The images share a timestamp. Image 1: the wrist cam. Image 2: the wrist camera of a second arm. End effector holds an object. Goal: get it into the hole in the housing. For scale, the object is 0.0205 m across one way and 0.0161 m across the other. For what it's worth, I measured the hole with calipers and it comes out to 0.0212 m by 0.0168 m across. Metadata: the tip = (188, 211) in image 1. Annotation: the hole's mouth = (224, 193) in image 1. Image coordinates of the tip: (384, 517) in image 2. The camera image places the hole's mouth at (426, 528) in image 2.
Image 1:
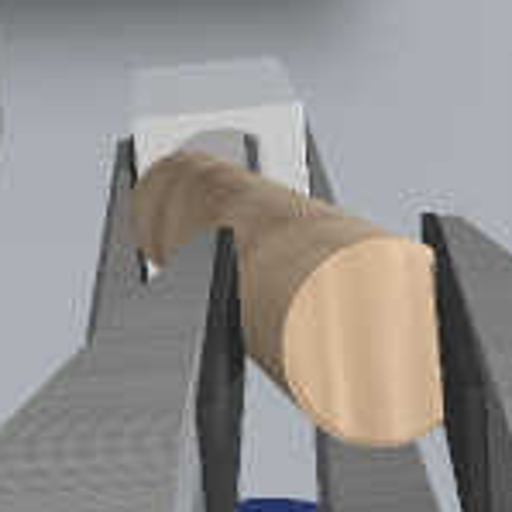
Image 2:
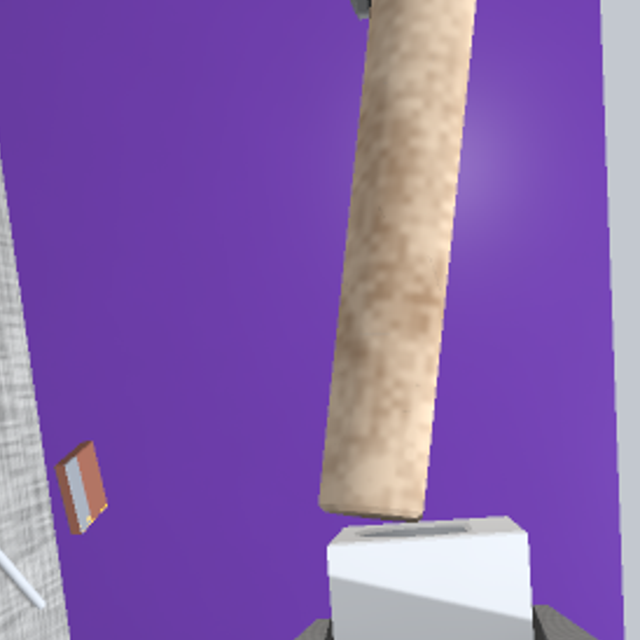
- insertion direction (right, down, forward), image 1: [-0.08, -0.20, 0.98]

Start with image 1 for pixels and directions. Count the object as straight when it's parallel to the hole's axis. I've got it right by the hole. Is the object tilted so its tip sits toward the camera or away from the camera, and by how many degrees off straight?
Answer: Tip away from the camera, 7°
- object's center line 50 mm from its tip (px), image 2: (417, 194)
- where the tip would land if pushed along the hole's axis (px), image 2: (385, 532)
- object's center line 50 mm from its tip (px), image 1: (259, 259)
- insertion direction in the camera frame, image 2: [0.07, 0.99, 0.10]

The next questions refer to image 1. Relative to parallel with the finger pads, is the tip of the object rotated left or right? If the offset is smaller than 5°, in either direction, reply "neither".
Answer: left
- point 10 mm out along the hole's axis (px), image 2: (421, 464)
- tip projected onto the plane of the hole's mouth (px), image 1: (188, 207)
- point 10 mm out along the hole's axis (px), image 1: (228, 209)
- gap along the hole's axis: 2.3 mm

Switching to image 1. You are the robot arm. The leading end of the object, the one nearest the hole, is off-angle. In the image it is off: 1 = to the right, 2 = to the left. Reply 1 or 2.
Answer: 2
